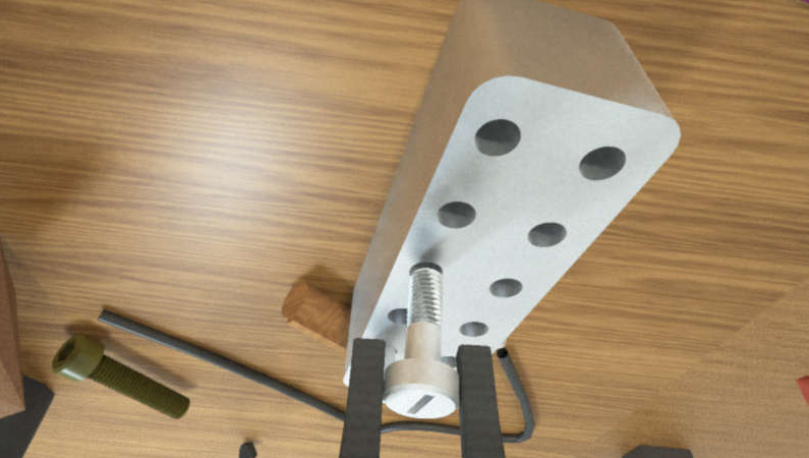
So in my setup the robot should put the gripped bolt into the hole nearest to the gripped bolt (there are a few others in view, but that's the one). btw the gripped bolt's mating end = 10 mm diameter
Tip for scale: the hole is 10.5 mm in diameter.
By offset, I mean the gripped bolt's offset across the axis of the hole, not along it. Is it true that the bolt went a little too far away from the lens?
No
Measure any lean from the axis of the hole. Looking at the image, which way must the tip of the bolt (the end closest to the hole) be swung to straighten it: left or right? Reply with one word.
left
